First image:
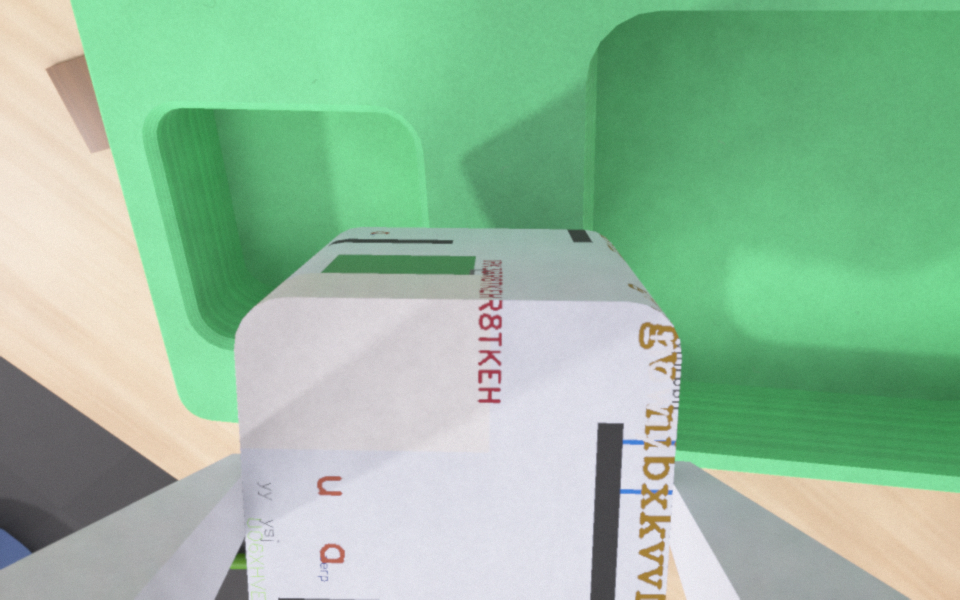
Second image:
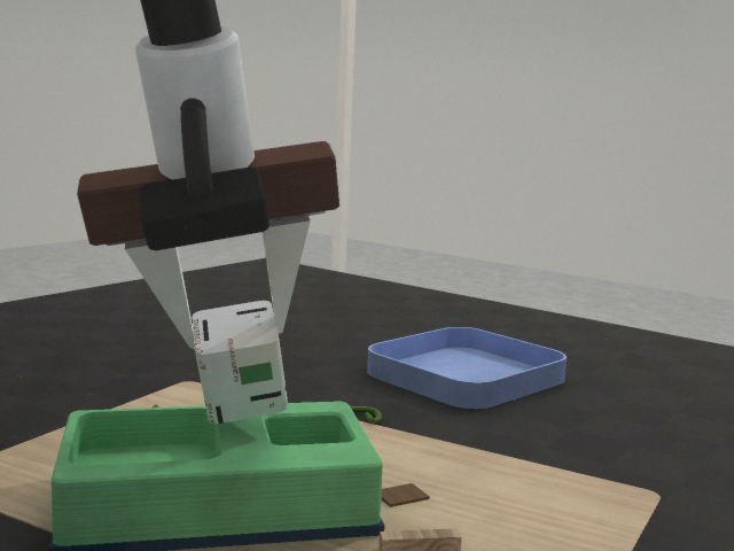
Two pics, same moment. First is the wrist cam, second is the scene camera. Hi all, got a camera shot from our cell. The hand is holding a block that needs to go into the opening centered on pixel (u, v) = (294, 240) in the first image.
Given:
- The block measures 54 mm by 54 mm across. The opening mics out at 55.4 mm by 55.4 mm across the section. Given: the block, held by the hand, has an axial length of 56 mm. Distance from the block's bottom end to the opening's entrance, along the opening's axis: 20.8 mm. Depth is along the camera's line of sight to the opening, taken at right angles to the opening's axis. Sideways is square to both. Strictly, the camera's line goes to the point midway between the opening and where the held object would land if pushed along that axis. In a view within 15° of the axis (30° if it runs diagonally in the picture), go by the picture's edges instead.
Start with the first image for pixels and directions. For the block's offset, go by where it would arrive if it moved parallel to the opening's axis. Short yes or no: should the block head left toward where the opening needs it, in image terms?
Yes

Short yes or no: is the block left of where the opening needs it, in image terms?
No

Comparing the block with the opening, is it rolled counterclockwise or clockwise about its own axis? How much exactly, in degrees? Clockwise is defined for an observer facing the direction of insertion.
clockwise, 1°

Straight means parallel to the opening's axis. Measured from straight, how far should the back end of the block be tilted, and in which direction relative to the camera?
20°, away from the camera

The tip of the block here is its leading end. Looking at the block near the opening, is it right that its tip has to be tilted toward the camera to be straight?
Yes
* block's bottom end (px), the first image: (471, 369)
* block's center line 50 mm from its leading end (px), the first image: (458, 486)
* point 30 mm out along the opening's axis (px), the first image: (232, 314)
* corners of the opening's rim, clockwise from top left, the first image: (143, 110), (410, 116), (431, 359), (200, 341)
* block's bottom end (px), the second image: (245, 393)
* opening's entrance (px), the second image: (307, 427)
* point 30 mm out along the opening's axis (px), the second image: (309, 386)
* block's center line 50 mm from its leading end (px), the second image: (235, 334)
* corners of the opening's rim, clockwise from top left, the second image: (263, 415), (339, 412), (355, 440), (272, 444)
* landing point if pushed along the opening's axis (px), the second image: (245, 422)
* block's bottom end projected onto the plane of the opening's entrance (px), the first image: (491, 312)
